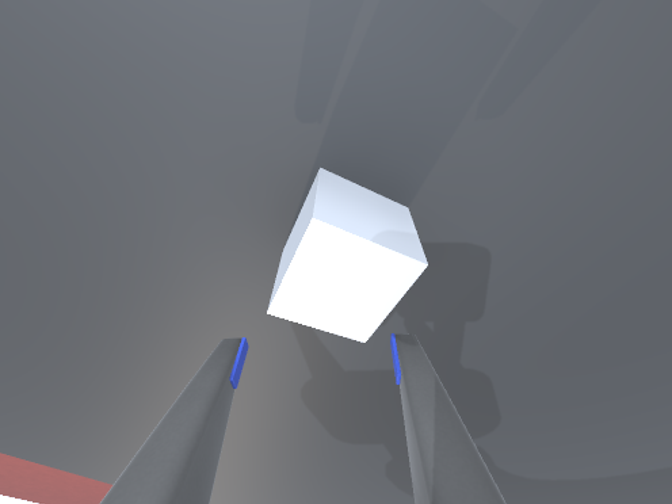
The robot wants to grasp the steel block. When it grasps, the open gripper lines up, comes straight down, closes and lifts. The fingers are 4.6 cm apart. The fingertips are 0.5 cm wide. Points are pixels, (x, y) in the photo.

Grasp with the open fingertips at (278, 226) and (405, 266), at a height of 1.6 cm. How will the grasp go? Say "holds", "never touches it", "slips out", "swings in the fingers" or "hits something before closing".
holds
